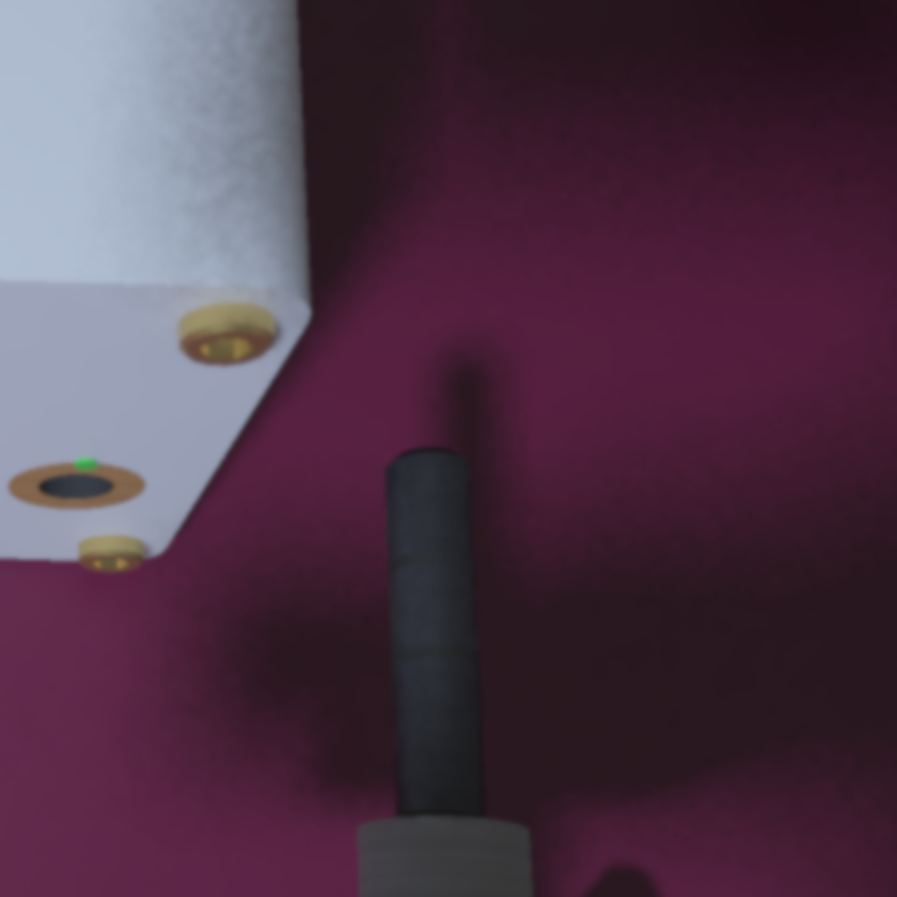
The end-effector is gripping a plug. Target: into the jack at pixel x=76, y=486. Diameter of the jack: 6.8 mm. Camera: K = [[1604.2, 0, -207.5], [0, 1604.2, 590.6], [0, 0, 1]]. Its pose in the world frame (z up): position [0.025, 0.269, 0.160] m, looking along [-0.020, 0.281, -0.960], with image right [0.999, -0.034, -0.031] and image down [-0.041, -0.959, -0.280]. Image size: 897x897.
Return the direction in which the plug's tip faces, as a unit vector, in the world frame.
[0.11, 0.99, -0.01]
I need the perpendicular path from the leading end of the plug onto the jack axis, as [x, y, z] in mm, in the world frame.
[-25.7, 2.1, -15.4]
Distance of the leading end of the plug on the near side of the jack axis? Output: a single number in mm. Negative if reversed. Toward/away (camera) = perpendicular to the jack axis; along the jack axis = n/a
9
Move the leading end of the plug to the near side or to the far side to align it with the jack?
Far side
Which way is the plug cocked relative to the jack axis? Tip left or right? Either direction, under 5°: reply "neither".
neither
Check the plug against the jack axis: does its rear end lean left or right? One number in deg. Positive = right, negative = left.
-1
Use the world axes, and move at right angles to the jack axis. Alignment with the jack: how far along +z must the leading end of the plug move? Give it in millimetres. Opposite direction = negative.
-15
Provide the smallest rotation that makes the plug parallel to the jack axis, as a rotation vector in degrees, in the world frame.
[1, 0, 2]
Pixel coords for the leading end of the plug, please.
(426, 456)
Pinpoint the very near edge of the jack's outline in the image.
(71, 473)
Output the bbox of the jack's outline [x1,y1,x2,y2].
[37, 473, 114, 499]
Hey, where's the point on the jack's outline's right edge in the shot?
(114, 484)
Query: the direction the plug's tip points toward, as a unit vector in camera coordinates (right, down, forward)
[0.08, -0.95, 0.29]
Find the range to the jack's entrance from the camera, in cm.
14.7 cm
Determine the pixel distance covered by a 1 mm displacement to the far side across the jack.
3.9
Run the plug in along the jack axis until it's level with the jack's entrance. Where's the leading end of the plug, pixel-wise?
(424, 432)
